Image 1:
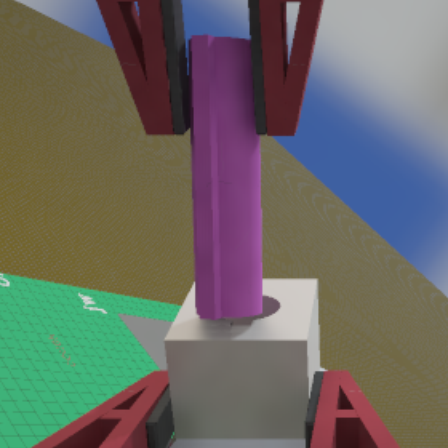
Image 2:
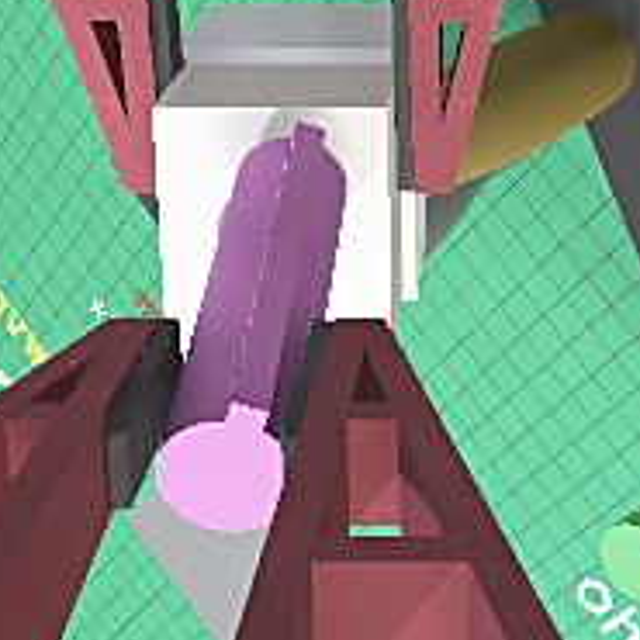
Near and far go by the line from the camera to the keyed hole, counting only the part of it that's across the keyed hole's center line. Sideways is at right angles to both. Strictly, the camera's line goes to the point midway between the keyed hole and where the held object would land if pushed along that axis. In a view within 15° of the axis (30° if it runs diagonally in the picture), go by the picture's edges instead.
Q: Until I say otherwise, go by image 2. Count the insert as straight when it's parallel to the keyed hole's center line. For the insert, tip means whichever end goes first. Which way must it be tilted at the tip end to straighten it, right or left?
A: right

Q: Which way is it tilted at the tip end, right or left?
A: left

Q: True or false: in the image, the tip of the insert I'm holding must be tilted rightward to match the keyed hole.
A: True

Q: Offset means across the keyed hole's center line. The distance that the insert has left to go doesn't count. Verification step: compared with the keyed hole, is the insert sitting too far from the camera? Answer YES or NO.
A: NO

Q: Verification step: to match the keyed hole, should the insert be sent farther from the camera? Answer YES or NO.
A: YES

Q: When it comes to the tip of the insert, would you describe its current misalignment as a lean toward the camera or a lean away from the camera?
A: Toward

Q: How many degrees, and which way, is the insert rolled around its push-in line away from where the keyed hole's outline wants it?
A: 19° clockwise.

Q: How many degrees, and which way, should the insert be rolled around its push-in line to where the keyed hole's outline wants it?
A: 19° counterclockwise.

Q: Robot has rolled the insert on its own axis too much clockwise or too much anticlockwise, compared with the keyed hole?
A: clockwise
